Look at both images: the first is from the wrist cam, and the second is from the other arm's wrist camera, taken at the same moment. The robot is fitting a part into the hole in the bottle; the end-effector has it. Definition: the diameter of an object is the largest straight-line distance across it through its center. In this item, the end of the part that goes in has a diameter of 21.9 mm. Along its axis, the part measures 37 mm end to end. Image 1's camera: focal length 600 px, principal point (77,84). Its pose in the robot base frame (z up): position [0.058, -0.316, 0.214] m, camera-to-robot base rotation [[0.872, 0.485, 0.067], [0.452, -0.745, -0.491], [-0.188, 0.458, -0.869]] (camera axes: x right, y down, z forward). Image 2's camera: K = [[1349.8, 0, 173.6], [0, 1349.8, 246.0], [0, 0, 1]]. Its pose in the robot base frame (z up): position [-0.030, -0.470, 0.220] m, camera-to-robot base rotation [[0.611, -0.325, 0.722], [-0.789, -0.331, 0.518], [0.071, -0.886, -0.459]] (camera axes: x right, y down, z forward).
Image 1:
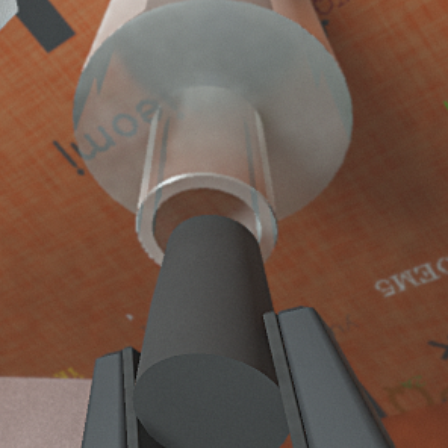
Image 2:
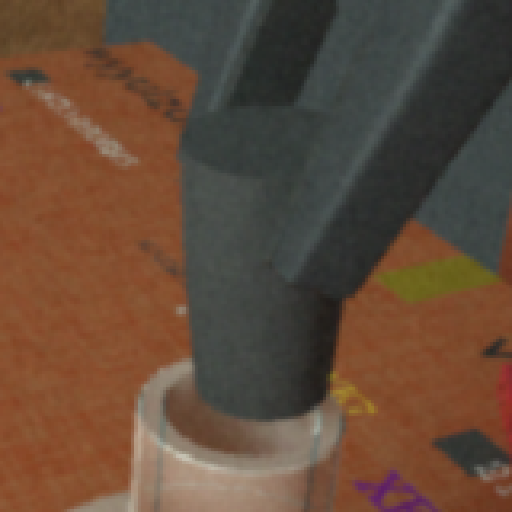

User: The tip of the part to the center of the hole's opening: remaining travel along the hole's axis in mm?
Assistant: 3.7 mm
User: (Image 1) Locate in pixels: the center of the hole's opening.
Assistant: (205,231)
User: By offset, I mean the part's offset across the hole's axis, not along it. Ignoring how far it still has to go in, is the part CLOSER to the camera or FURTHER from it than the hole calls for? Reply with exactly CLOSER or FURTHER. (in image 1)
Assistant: FURTHER
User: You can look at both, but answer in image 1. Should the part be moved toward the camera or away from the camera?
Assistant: toward the camera
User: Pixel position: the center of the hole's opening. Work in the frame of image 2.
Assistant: (241,408)
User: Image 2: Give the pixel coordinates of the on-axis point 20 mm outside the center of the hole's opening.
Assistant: (255,283)
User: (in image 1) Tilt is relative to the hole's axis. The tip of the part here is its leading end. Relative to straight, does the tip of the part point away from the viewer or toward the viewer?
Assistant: away
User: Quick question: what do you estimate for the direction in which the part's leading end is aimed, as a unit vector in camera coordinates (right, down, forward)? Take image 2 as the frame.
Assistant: [0.00, 0.88, 0.47]
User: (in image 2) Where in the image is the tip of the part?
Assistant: (262,382)
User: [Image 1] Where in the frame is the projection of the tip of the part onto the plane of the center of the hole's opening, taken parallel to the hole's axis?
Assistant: (212,240)
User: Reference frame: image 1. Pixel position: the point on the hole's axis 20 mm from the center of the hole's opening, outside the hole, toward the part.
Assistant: (205,306)
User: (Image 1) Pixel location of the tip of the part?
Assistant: (213,253)
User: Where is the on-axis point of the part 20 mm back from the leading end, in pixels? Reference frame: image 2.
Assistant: (266,255)
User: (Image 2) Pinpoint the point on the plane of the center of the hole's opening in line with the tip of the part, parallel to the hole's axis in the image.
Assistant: (259,404)
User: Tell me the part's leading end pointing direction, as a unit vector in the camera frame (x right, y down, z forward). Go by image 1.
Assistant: [0.22, -0.40, 0.89]
